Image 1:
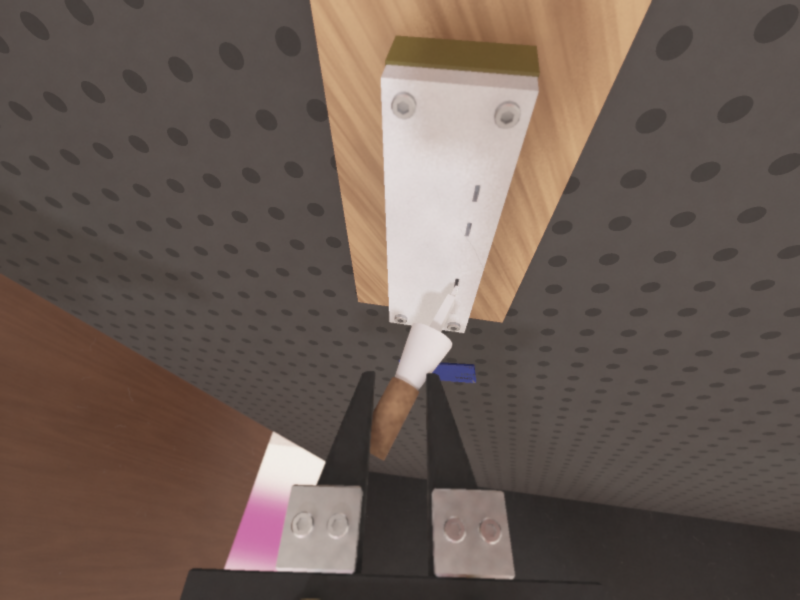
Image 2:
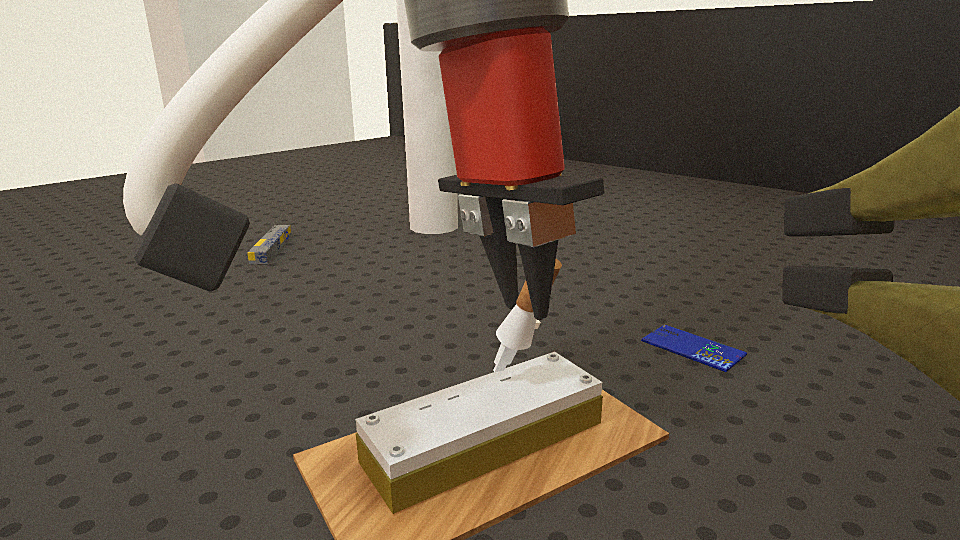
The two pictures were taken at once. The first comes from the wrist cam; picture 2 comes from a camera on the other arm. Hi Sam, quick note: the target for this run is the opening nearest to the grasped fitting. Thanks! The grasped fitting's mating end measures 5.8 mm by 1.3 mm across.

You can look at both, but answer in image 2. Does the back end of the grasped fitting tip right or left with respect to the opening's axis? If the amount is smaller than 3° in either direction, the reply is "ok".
right

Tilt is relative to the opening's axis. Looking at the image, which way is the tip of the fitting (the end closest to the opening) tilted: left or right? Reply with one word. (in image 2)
left

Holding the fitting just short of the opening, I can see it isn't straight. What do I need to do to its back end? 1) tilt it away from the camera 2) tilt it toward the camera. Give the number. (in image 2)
1

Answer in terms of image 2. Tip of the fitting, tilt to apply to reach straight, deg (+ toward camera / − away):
11°

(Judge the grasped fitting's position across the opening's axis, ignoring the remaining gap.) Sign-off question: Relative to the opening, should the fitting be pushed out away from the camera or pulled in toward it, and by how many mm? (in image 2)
Out away from the camera, 2 mm

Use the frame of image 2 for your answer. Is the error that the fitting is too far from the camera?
No
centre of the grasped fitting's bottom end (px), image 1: (456, 289)
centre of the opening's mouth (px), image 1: (456, 283)
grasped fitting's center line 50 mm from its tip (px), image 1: (390, 413)
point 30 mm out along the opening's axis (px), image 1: (449, 352)
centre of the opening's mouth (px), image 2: (505, 379)
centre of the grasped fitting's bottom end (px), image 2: (498, 370)
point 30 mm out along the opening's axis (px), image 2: (506, 322)
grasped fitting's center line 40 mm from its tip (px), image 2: (529, 304)
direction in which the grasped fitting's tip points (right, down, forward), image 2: [-0.32, 0.80, 0.50]
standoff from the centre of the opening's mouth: 6 mm
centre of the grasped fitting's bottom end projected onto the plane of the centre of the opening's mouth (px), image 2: (498, 381)
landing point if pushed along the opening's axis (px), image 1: (457, 276)
